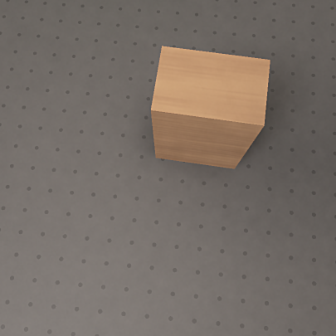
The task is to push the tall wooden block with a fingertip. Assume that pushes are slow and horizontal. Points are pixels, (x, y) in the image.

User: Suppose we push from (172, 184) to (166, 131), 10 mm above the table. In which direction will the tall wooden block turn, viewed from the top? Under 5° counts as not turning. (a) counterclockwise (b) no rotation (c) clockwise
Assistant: c
